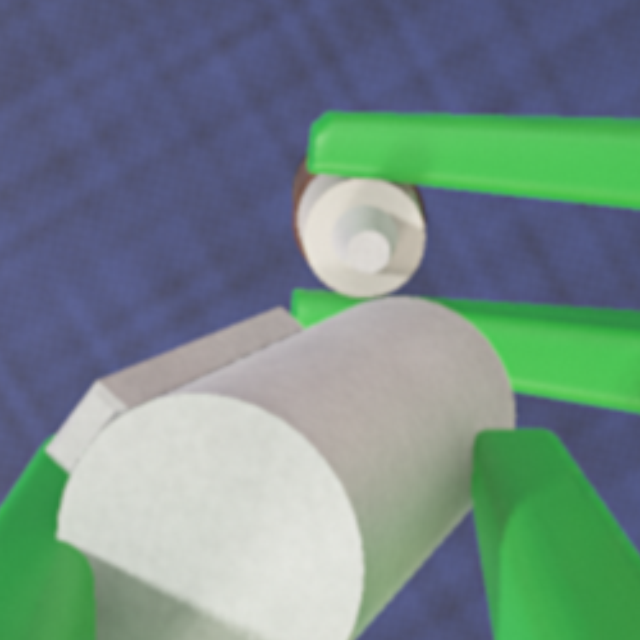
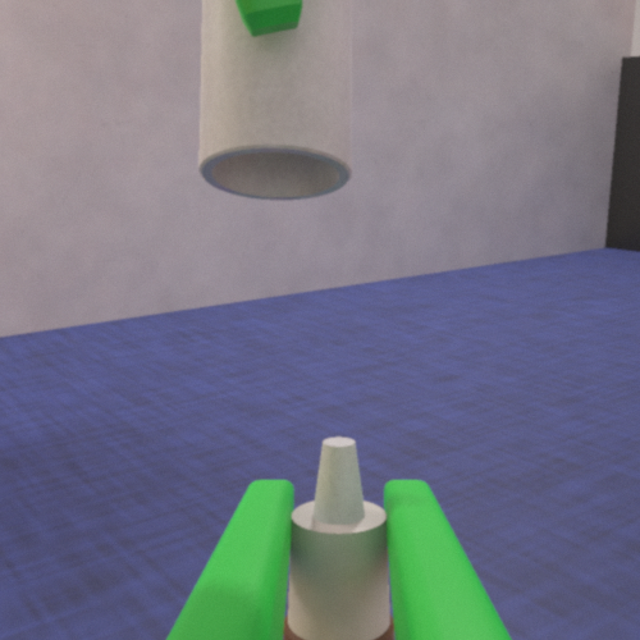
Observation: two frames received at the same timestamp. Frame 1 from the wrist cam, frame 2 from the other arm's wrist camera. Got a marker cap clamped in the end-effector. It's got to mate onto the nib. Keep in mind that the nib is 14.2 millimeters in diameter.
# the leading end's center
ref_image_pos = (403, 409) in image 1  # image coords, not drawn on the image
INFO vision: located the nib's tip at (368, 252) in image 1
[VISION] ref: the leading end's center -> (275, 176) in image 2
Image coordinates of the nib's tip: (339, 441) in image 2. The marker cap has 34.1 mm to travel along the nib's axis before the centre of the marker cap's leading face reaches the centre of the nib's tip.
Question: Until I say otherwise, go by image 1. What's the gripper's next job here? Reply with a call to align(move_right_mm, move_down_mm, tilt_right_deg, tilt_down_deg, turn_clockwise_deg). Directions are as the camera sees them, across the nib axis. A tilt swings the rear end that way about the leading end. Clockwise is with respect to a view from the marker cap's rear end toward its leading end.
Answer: align(-1.4, -7.9, 18, 2, 0)

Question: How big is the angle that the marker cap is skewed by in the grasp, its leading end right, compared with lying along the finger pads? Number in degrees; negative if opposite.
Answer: 19
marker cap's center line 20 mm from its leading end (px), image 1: (328, 464)
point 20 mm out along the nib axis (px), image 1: (377, 284)
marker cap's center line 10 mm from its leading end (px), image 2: (276, 97)
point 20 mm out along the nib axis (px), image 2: (339, 291)
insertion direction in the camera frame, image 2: [0.00, 0.98, 0.22]
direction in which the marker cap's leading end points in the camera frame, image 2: [0.00, 0.99, -0.11]
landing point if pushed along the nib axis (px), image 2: (280, 446)
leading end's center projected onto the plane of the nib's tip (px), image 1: (382, 328)

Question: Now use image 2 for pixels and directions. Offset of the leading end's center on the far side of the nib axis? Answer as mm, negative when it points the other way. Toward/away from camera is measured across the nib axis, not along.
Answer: -2
